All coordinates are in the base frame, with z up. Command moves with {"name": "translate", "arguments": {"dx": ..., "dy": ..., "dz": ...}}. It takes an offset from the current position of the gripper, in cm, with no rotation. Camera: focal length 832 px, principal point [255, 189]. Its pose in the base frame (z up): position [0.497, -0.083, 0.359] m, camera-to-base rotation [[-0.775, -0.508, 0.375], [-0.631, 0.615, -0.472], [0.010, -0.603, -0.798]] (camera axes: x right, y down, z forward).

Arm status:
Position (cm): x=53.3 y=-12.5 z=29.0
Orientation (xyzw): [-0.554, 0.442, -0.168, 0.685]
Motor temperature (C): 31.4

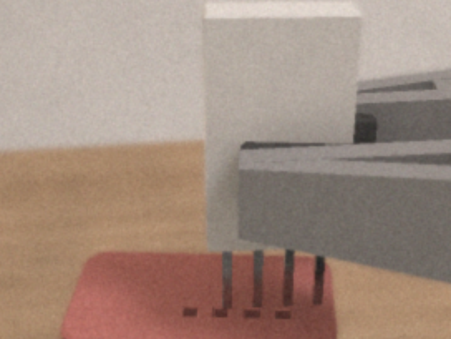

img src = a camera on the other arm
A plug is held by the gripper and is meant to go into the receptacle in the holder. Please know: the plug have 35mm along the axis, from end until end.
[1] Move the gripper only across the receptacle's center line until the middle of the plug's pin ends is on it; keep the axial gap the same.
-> {"name": "translate", "arguments": {"dx": 0.2, "dy": 0.4, "dz": 0.1}}
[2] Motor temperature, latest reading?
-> 31.4 C
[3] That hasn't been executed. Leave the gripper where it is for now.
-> {"name": "translate", "arguments": {"dx": 0.0, "dy": 0.0, "dz": 0.0}}
